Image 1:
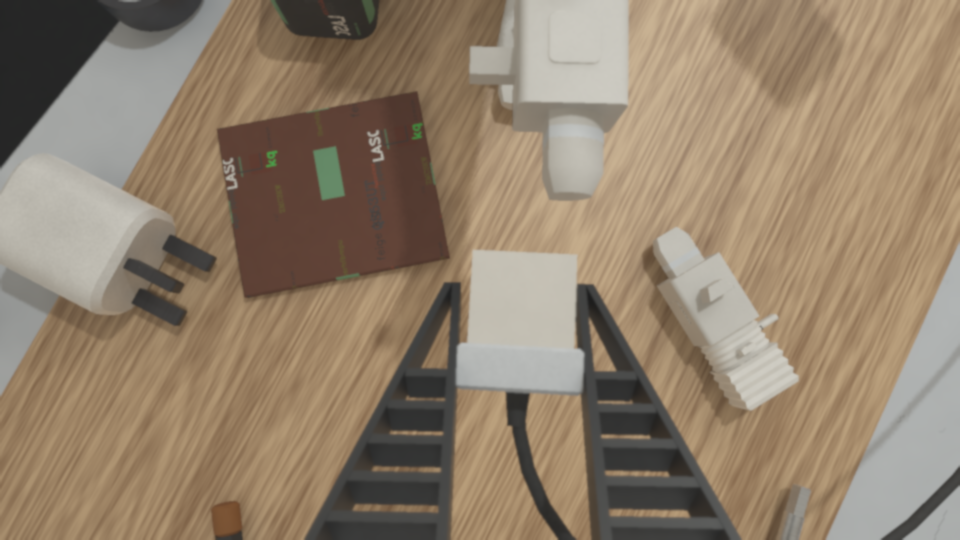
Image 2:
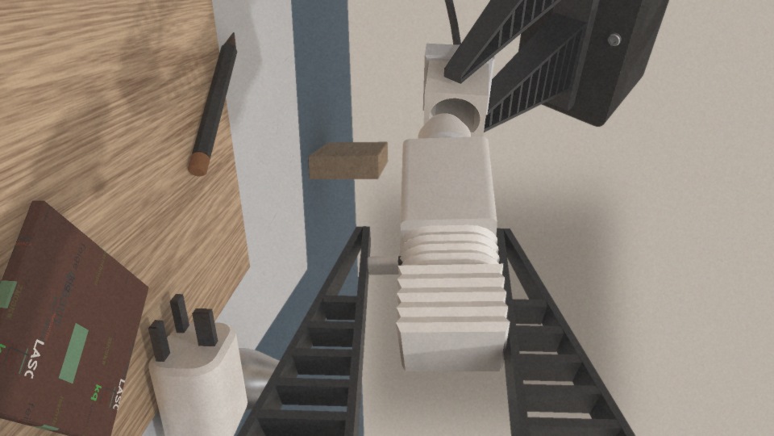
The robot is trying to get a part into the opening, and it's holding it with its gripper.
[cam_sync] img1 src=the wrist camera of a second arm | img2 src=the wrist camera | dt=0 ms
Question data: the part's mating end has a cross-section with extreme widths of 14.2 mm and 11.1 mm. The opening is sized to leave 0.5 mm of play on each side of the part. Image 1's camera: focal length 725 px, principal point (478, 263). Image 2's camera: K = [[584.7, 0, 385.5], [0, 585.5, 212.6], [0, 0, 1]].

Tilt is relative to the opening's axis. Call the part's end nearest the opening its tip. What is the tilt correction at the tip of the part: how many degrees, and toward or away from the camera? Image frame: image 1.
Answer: 5° toward the camera
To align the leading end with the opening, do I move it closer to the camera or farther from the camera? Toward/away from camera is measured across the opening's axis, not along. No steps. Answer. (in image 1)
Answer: Closer
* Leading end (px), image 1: (565, 196)
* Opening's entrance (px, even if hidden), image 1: (523, 261)
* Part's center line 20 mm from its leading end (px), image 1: (566, 94)
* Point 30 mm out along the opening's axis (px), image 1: (530, 108)
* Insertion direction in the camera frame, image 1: [-0.06, 0.98, -0.17]
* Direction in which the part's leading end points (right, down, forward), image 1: [-0.02, 1.00, -0.08]
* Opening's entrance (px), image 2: (454, 119)
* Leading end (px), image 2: (443, 127)
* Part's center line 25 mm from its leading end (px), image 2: (446, 195)
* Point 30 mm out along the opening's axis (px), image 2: (448, 190)
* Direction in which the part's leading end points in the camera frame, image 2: [0.04, -0.76, 0.65]
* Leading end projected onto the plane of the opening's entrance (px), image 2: (446, 97)
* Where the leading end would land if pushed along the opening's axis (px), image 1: (563, 265)
